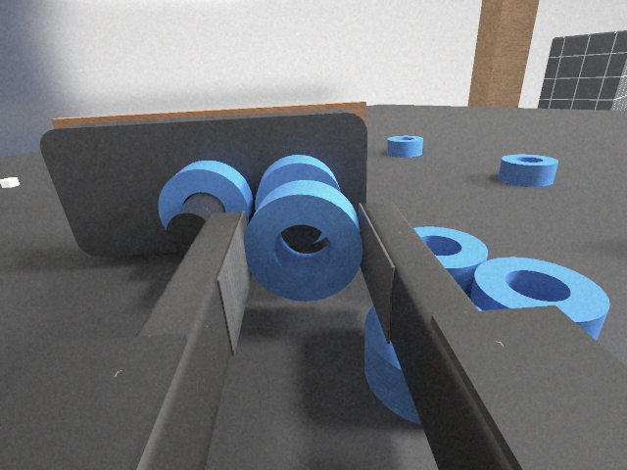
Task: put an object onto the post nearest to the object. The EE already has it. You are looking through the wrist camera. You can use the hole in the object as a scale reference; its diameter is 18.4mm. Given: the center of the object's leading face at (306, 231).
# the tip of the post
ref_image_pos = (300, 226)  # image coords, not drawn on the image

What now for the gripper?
Tilt the object's back end 6° right, pivoting on its leading end. Move the object 2.1 mm left. Then guide it straight on.
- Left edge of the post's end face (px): (277, 228)
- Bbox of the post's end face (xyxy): [277, 205, 322, 246]
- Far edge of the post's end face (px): (301, 246)
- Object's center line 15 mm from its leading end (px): (302, 249)
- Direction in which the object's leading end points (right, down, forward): [0.05, -0.41, 0.91]
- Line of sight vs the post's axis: 24°
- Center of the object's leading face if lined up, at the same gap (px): (300, 231)
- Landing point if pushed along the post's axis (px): (305, 226)
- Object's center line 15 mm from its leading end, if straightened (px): (307, 250)
